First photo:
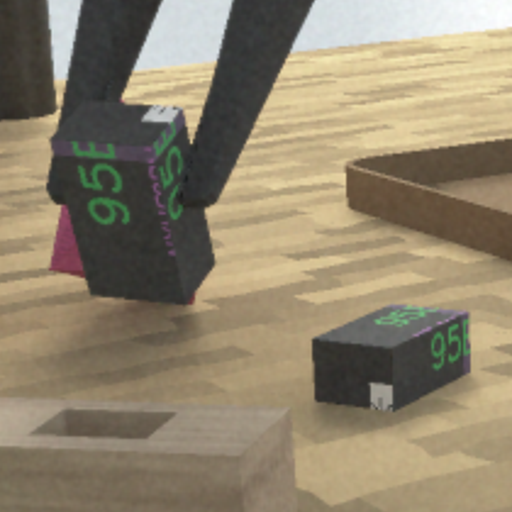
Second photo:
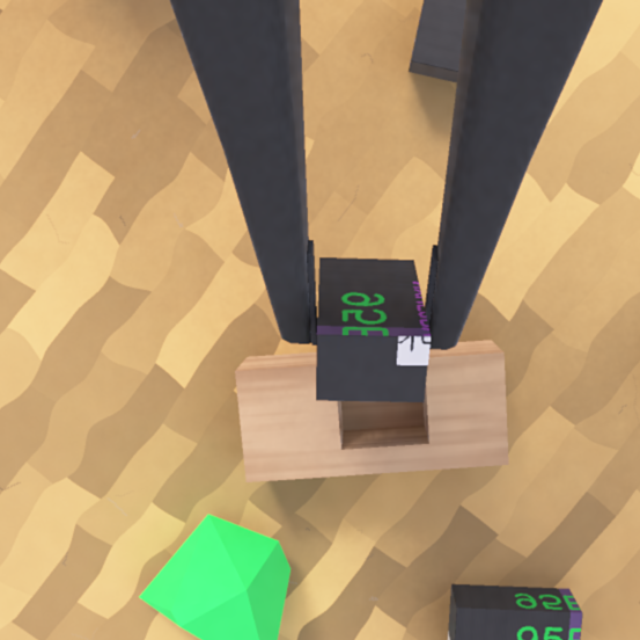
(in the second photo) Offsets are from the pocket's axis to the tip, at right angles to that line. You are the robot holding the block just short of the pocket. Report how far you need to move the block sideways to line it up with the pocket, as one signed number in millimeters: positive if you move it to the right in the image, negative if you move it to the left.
+4.7 mm
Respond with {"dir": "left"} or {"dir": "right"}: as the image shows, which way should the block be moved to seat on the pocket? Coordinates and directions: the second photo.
{"dir": "right"}
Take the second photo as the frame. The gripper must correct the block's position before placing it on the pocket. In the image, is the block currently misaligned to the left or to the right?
To the left
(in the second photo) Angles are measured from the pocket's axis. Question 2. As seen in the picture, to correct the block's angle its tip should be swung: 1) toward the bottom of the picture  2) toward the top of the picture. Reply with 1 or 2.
1
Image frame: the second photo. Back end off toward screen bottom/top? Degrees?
Toward screen bottom, 21°
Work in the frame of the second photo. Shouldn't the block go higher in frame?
No
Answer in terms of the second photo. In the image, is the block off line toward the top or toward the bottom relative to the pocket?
Toward the top
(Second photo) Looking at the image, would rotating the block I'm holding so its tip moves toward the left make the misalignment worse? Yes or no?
Yes
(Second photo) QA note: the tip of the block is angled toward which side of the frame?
Left
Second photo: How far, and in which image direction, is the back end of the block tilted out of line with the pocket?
2° to the right
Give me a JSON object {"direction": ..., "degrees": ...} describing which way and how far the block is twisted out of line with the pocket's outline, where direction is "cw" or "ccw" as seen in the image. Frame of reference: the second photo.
{"direction": "cw", "degrees": 6}
